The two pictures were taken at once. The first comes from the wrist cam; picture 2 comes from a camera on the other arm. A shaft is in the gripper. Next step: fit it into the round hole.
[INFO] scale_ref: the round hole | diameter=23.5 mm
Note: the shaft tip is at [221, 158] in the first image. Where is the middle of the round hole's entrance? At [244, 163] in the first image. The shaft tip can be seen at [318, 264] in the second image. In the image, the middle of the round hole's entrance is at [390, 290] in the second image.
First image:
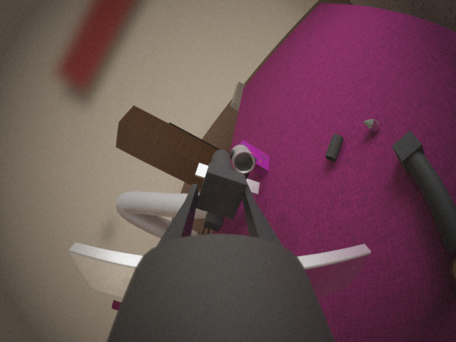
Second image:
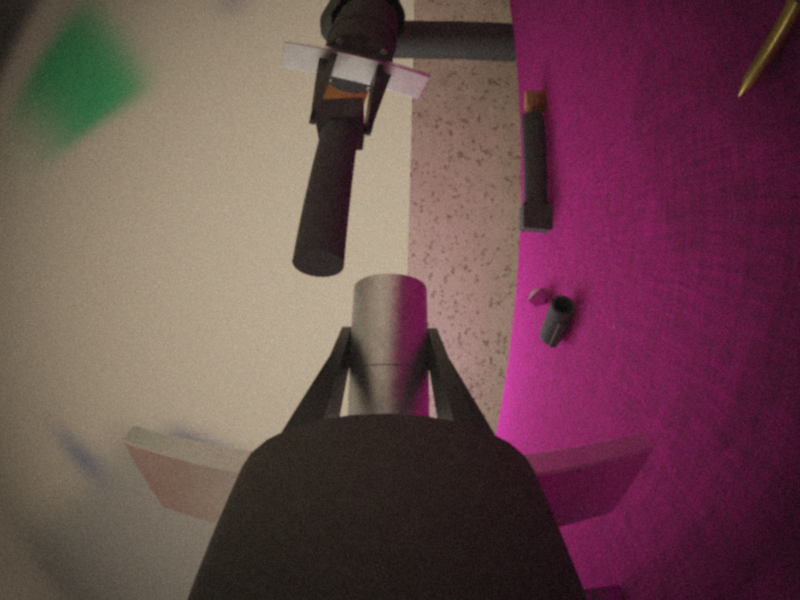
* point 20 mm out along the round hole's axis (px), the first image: [246, 167]
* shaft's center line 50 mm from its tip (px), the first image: [221, 169]
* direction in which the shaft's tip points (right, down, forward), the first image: [-0.03, -0.28, 0.96]
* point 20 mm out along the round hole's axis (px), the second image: [391, 248]
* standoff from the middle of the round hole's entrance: 11 mm
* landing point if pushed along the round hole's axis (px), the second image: [315, 287]
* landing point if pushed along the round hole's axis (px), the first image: [221, 156]
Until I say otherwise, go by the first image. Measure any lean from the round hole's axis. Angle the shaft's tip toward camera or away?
toward
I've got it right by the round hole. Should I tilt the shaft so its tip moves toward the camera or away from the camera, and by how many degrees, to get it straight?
Tip toward the camera, 2°
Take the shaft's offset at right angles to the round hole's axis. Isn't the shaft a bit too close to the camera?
Yes
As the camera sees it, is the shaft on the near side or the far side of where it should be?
the near side
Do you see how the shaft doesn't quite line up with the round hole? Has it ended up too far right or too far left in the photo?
It's ended up too far left.
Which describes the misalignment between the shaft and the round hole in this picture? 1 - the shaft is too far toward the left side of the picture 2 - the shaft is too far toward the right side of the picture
1
